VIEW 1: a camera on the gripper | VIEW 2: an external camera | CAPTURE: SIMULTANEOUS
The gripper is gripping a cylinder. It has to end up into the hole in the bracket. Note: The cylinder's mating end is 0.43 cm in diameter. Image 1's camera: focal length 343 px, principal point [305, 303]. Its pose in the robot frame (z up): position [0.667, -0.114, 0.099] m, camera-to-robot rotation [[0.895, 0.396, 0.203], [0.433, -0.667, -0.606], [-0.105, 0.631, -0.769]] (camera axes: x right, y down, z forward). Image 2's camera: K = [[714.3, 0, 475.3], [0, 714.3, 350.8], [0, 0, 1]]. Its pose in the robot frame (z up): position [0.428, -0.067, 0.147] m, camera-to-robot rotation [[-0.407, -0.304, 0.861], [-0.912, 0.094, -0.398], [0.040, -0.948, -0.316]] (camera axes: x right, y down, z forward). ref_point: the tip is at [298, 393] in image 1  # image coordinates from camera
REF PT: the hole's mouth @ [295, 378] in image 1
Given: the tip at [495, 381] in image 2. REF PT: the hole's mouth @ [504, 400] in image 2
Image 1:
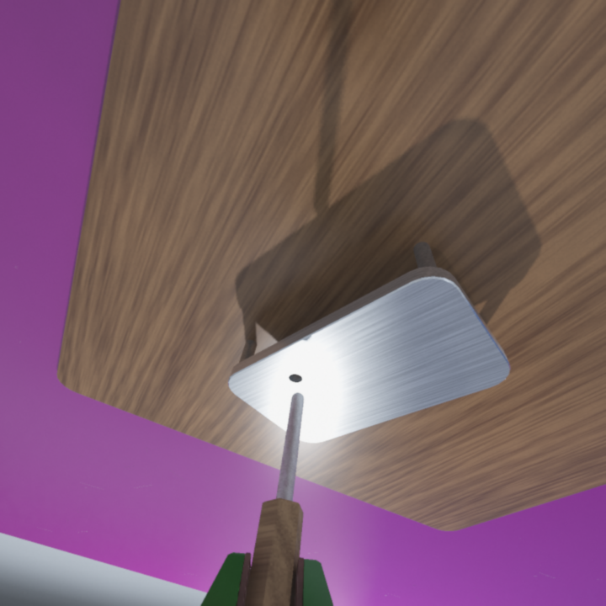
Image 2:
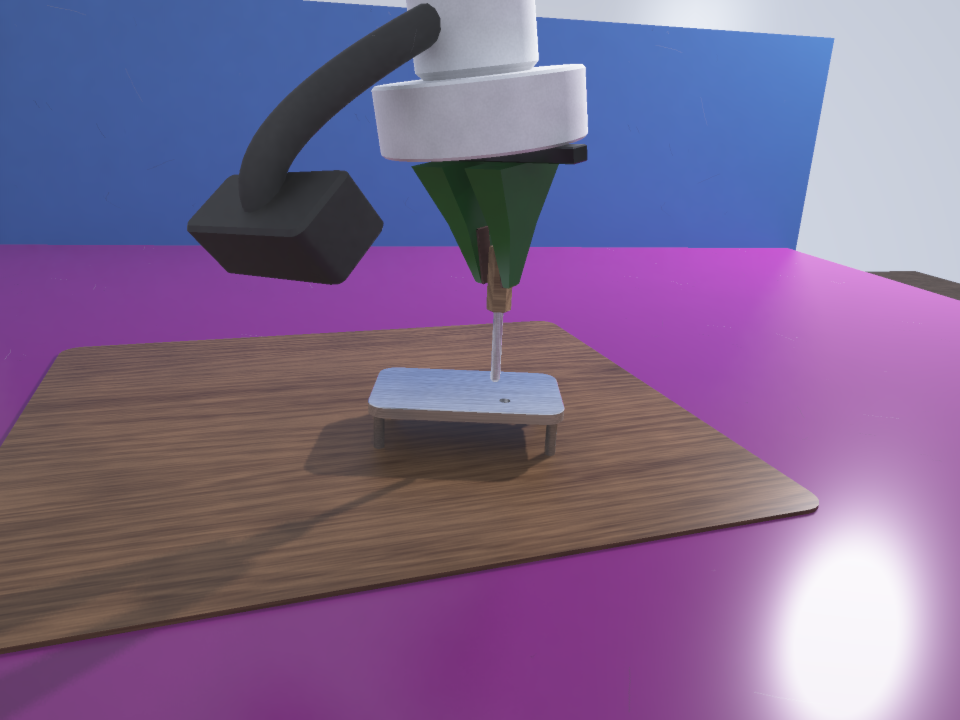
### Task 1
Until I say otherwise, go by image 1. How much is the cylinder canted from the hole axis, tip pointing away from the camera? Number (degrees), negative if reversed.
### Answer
0
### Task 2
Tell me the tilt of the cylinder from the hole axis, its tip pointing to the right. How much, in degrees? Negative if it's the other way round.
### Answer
-1
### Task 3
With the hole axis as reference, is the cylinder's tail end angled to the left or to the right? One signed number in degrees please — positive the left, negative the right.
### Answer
-1
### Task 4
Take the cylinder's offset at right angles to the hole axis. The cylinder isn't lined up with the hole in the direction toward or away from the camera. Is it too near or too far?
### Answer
Too near
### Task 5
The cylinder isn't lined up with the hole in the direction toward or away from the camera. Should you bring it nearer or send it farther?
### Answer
Farther
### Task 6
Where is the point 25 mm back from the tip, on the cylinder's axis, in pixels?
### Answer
[288, 471]
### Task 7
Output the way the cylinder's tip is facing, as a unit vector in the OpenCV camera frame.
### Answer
[0.10, -0.64, 0.76]
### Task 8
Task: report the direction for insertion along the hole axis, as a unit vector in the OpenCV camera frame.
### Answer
[0.10, -0.63, 0.77]
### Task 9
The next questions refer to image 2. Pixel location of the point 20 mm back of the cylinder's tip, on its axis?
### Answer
[497, 339]
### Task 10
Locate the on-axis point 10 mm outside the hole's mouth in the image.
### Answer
[505, 380]
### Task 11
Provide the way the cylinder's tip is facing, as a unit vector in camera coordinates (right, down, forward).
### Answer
[-0.04, 0.95, 0.30]
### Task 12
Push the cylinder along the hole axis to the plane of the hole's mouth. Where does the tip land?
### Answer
[493, 402]
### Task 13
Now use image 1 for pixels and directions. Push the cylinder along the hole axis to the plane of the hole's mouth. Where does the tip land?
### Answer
[301, 369]
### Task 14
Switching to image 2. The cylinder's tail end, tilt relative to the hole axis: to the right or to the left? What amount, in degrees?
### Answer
0 deg
